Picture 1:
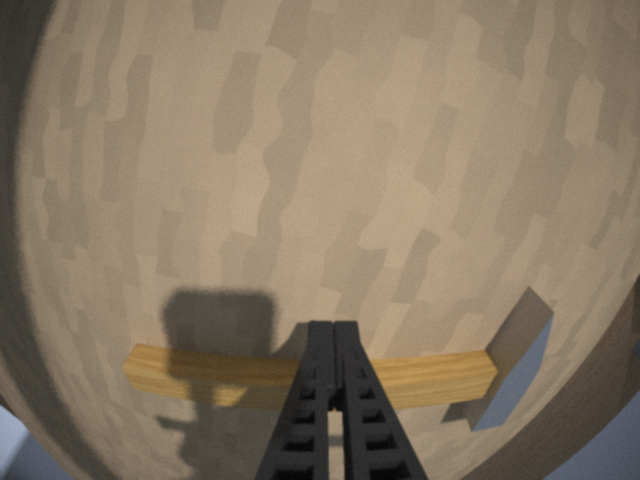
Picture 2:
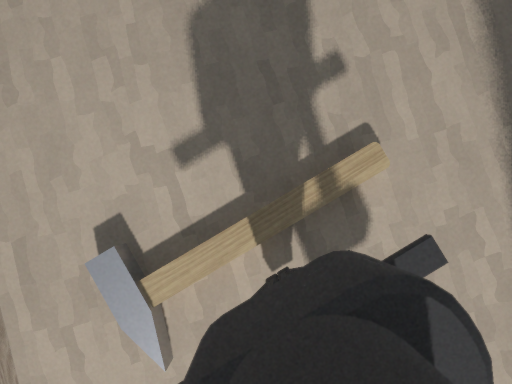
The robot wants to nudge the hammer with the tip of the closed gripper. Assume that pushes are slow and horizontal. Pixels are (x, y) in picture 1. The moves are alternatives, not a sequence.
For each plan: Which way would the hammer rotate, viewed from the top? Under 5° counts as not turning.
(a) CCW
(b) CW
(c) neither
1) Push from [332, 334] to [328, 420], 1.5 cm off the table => a
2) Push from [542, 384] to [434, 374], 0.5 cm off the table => b
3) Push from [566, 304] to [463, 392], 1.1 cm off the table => a
